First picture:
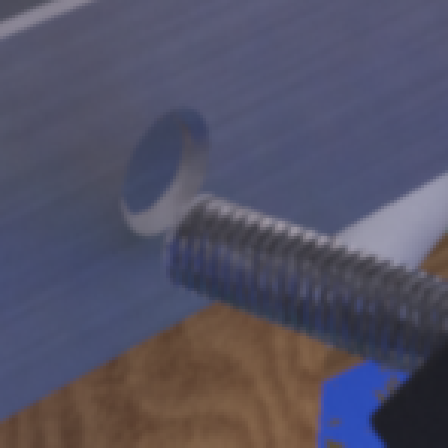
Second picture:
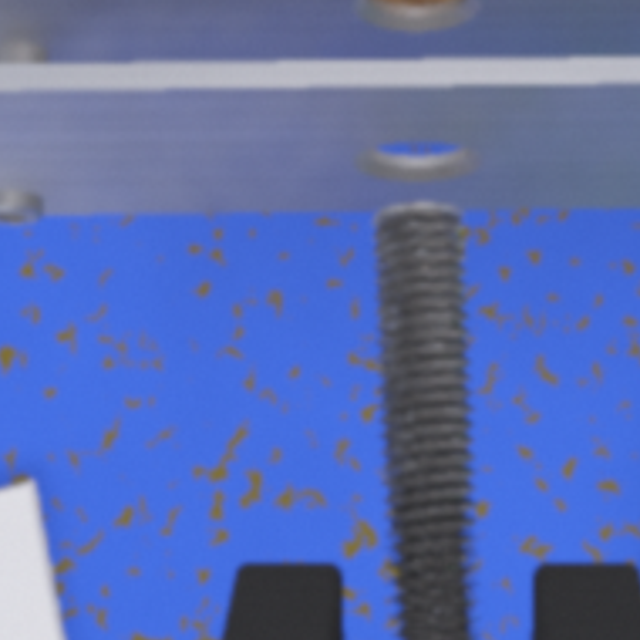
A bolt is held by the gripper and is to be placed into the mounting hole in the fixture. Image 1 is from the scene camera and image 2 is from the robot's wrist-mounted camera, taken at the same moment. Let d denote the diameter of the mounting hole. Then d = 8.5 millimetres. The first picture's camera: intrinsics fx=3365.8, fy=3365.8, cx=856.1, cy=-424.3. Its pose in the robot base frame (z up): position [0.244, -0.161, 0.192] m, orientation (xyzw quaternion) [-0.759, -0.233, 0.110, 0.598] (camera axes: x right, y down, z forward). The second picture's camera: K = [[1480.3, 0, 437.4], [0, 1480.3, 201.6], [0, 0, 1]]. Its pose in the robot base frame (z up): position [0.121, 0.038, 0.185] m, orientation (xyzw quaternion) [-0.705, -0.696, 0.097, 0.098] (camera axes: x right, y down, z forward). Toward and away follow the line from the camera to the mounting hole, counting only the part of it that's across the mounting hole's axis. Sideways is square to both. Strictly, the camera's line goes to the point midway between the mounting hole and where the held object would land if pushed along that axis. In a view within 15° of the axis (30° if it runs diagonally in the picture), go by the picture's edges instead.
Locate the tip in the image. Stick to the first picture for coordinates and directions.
(191, 239)

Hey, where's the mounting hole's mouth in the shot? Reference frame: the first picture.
(166, 171)

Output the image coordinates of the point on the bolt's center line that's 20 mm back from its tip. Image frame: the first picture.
(395, 315)

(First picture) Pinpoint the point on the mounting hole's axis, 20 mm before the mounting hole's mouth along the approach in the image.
(365, 248)

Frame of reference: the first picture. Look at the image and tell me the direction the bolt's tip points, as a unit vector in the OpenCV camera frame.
[-0.88, -0.22, 0.42]

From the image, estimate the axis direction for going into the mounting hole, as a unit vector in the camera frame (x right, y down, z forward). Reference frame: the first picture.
[-0.87, -0.22, 0.44]

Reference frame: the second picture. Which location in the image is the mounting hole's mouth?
(418, 162)

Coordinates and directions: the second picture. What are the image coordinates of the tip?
(417, 214)

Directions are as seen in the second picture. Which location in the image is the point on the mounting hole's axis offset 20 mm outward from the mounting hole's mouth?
(420, 406)

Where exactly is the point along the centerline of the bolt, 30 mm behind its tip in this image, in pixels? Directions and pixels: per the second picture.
(433, 579)

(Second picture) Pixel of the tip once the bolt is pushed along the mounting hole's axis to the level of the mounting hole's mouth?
(417, 180)

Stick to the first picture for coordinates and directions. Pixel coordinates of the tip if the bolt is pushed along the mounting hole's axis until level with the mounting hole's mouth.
(162, 227)

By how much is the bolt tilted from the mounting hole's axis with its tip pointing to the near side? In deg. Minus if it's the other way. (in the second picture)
0

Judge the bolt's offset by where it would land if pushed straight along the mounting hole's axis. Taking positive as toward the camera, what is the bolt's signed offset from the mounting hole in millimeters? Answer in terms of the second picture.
-5.0 mm

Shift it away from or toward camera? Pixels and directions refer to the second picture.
Toward

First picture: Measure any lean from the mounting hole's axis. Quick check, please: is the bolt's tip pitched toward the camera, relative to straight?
Yes
